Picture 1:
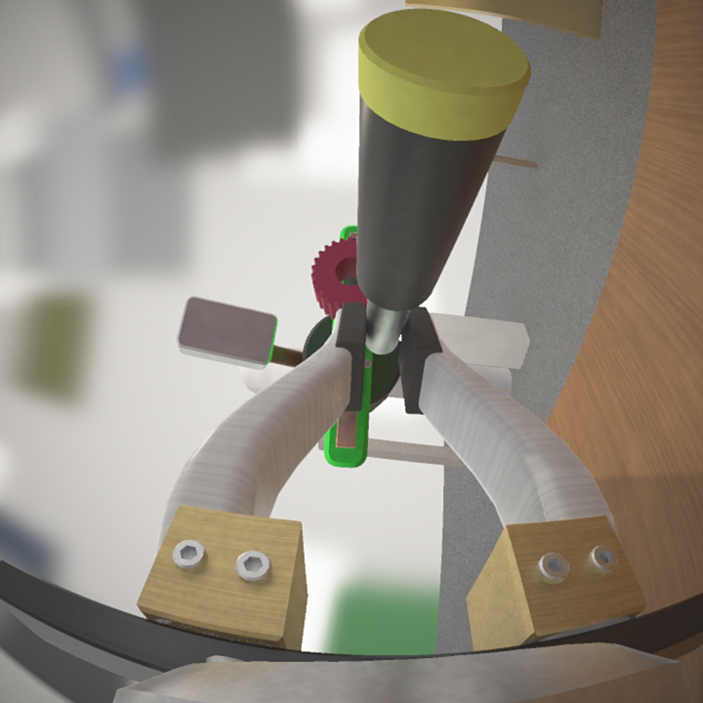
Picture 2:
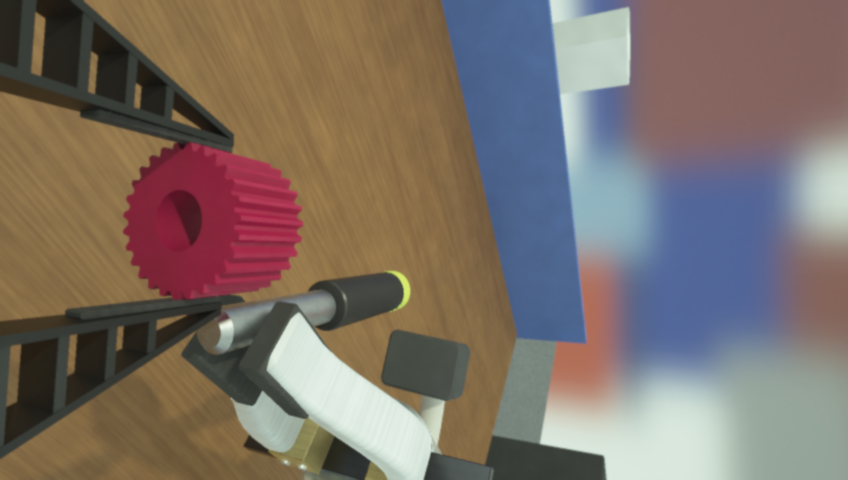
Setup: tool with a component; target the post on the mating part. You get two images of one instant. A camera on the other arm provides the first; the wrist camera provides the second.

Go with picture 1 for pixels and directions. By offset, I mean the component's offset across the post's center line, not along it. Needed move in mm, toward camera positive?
26.6 mm
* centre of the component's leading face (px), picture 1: (351, 271)
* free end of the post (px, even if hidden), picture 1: (380, 339)
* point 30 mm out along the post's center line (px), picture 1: (376, 359)
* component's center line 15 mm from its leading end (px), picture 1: (351, 286)
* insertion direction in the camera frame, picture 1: [0.00, -0.25, -0.97]
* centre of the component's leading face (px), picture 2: (248, 225)
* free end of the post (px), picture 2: (208, 332)
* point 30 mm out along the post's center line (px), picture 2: (78, 362)
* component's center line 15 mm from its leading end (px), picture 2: (194, 221)
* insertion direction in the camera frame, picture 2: [0.35, 0.01, 0.94]
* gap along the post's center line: 2.1 mm
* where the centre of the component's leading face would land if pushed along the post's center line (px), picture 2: (254, 226)
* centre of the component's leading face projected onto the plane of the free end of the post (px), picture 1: (351, 268)
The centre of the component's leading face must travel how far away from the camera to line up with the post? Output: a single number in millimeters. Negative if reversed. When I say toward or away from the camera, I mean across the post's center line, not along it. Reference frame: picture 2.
16.6
